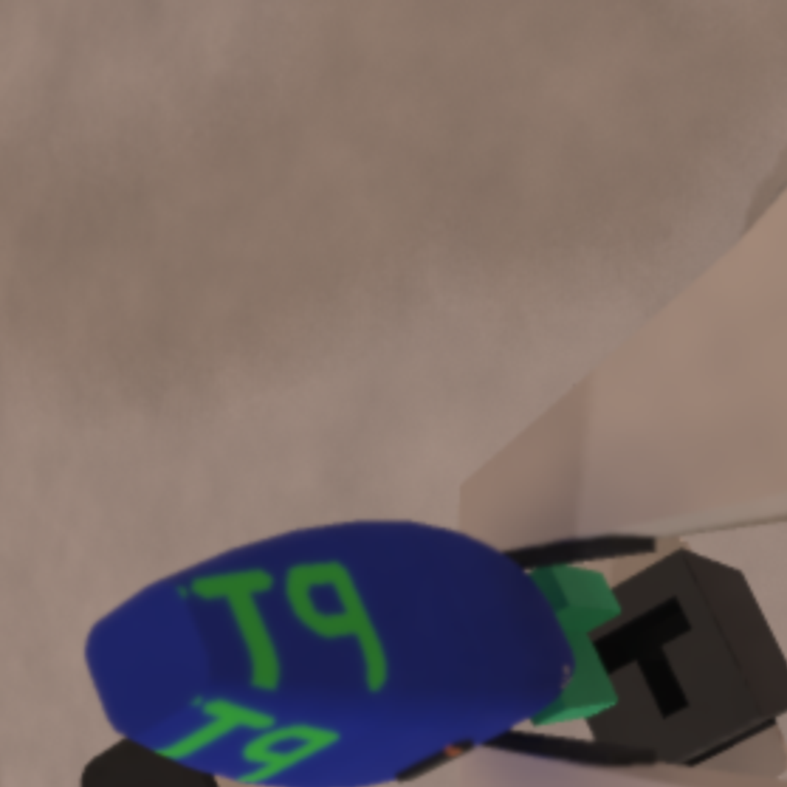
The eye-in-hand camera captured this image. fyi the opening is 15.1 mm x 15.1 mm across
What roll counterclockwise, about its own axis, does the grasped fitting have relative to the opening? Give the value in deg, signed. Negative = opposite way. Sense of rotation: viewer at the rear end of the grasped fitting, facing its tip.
0.0

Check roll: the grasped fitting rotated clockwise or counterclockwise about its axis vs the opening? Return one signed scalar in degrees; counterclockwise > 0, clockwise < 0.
0.0

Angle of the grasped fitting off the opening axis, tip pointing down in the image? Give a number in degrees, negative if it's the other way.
-0.1

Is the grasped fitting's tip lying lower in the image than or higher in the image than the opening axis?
higher

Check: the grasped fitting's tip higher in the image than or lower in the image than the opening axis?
higher
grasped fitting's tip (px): [579, 654]
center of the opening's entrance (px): [654, 665]
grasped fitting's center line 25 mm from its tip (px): [504, 655]

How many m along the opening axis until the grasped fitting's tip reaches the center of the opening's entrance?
Can't tell exactly from nearly end-on: about 0.0220 to 0.0390 m. A side view would settle it.
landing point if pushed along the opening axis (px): [639, 654]
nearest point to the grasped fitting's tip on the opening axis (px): [597, 668]
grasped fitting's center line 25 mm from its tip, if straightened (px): [504, 655]
